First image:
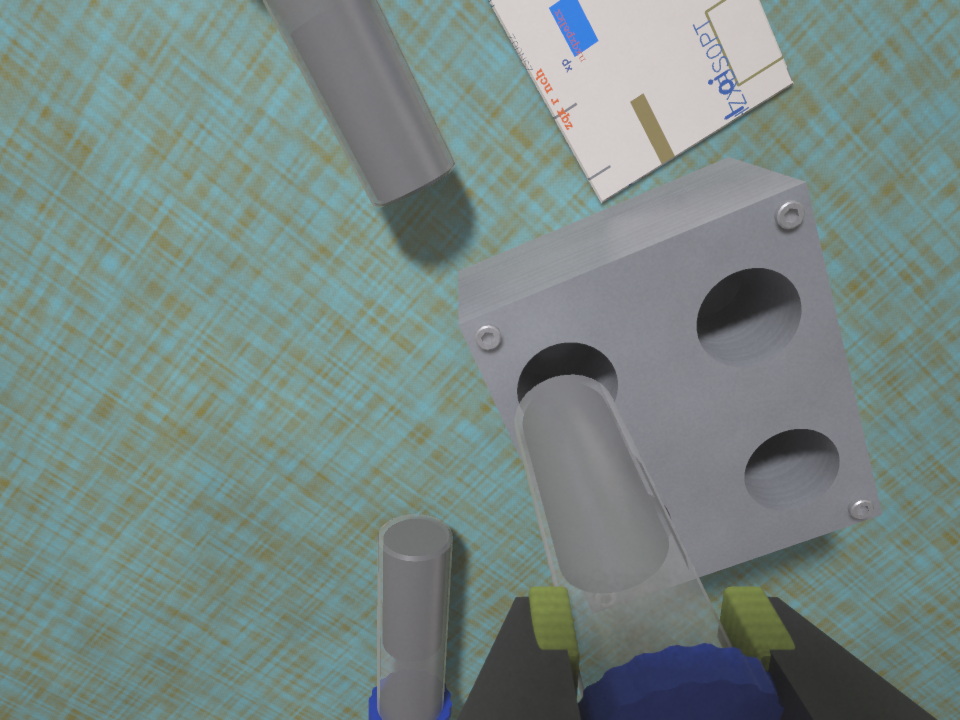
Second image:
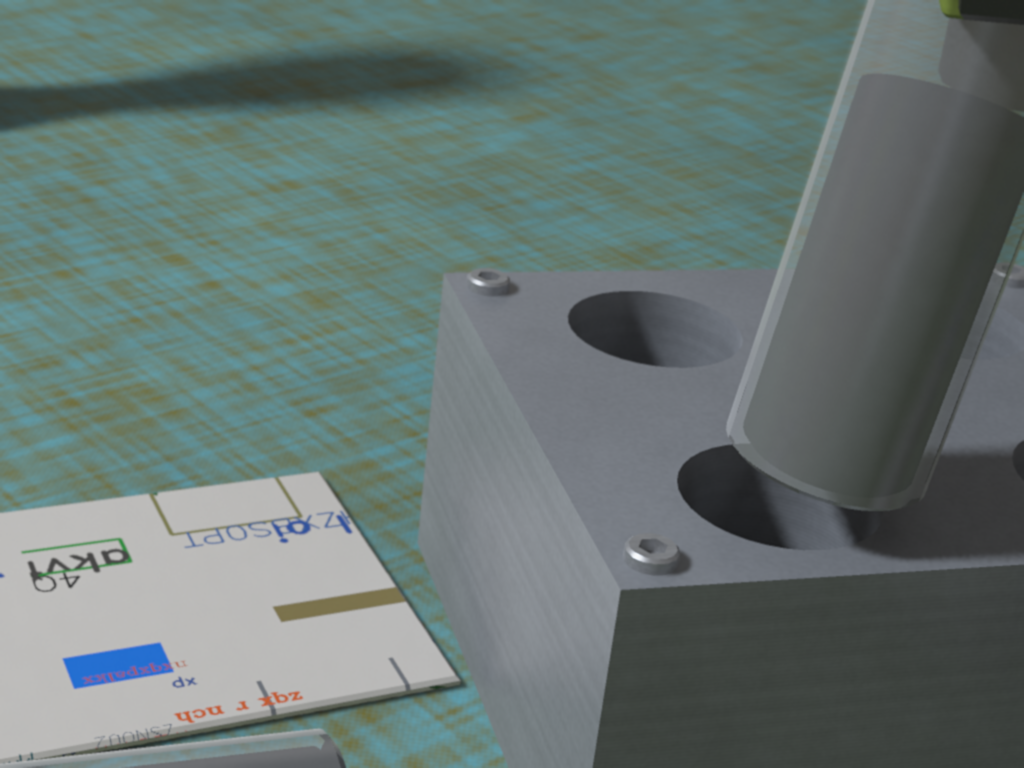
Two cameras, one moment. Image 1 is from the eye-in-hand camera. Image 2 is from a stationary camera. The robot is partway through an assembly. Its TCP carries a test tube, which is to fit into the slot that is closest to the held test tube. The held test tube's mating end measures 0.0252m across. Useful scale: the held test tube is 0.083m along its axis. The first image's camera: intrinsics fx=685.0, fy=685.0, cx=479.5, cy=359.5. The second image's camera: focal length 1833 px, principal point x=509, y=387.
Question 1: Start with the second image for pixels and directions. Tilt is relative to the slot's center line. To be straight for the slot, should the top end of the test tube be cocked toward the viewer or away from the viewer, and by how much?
Toward the viewer, 5.1°
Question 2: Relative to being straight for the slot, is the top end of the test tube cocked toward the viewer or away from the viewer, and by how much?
Away from the viewer, 5.1°
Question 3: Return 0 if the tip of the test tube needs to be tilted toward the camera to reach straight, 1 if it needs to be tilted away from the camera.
1
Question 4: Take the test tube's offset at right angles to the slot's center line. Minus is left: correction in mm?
-4.4 mm
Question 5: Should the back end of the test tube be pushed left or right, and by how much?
Left, 7.3°
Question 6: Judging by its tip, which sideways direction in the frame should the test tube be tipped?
Right
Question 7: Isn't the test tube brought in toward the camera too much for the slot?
Yes
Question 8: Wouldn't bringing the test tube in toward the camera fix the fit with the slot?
No
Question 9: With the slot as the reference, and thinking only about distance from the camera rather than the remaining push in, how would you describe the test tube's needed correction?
Further from the camera
